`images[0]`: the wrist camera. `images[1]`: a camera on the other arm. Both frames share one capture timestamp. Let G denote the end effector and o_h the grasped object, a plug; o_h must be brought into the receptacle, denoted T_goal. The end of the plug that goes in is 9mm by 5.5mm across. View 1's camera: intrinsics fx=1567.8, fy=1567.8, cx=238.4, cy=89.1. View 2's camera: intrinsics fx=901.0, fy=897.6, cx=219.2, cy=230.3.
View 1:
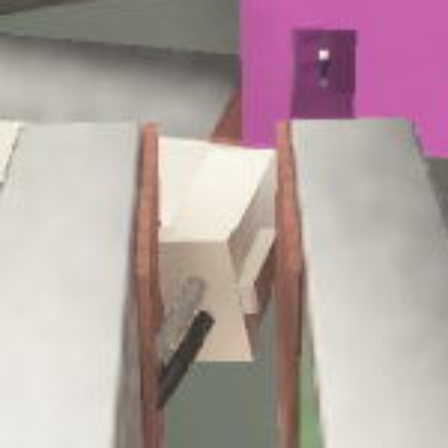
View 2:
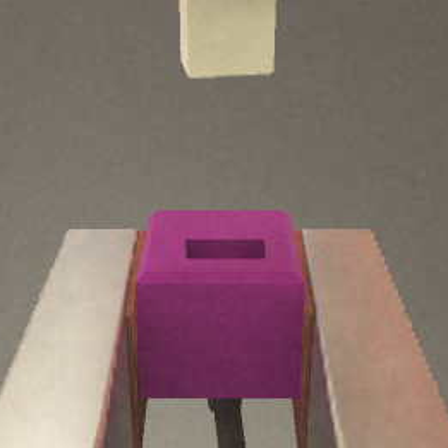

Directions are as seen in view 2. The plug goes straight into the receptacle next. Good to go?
No. Swing the plug's tail end 9 degrees to the far side, pivoting on its leading end. Turn it 10 degrees clockwise, as seen from its tail end. Shift the plug 4 mm to the far side. Then slide it straight in.

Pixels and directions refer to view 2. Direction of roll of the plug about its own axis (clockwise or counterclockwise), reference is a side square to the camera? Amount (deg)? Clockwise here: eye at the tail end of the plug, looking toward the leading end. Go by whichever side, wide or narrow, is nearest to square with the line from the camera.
11 degrees counterclockwise

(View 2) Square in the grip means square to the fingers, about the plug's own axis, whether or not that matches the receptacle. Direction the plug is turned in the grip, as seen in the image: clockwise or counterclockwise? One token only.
counterclockwise
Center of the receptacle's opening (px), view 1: [322, 75]
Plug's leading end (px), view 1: [253, 196]
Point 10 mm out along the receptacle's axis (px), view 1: [315, 125]
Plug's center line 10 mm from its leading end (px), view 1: [221, 261]
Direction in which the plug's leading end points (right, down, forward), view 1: [0.26, -0.44, 0.86]
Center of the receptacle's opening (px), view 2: [225, 248]
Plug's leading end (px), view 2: [226, 68]
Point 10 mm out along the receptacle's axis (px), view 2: [225, 169]
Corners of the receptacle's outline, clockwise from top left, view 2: [185, 239], [264, 239], [266, 258], [183, 258]
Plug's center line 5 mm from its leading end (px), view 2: [226, 22]
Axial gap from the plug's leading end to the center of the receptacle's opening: 23 mm
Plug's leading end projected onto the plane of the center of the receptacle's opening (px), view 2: [225, 262]
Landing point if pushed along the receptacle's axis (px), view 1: [277, 74]
